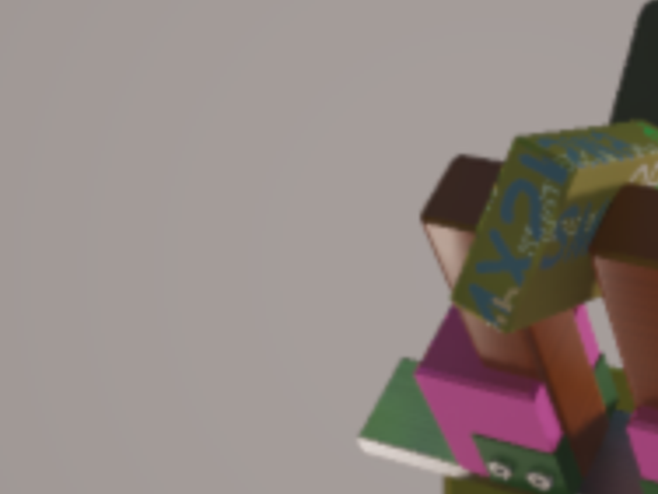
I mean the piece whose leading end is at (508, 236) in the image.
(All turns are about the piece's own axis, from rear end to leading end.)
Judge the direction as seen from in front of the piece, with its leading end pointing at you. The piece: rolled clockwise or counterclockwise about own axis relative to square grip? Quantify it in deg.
Clockwise, 17°

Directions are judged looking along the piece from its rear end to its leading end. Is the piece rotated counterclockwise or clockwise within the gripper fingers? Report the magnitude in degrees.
Counterclockwise, 17°
